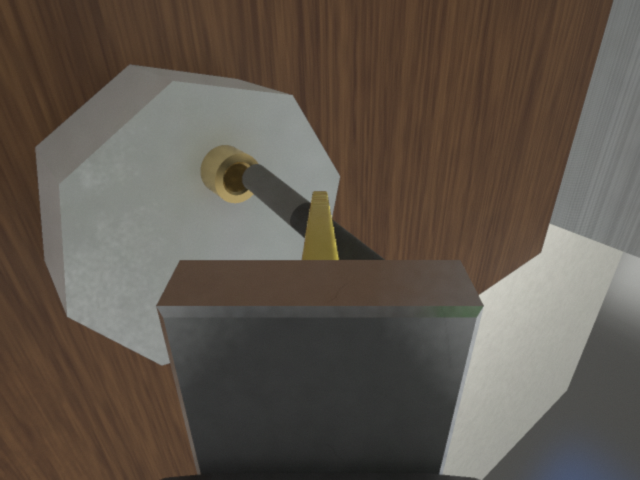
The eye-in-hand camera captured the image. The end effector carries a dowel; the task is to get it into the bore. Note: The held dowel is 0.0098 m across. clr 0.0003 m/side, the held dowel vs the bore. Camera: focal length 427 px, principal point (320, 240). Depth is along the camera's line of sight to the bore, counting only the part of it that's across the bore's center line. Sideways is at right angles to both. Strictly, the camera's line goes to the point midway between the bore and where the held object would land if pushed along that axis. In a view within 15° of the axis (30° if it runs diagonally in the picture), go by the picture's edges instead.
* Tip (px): (254, 176)
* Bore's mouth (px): (238, 178)
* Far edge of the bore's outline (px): (249, 185)
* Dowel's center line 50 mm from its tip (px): (344, 250)
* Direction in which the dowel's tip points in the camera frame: [-0.60, -0.51, 0.61]
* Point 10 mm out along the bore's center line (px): (253, 187)
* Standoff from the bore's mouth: 2.3 mm
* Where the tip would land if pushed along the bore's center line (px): (251, 174)
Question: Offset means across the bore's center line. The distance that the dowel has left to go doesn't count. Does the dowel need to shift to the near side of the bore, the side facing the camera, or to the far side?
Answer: near
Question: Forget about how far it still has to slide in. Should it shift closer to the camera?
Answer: Yes
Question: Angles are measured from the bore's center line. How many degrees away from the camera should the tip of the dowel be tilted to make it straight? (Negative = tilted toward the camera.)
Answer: 4.7°
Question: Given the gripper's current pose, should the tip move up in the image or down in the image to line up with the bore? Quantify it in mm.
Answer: Down, 3.5 mm
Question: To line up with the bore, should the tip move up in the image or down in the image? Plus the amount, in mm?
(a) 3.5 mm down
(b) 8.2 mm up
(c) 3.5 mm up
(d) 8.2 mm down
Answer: a
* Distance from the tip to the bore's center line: 5.0 mm
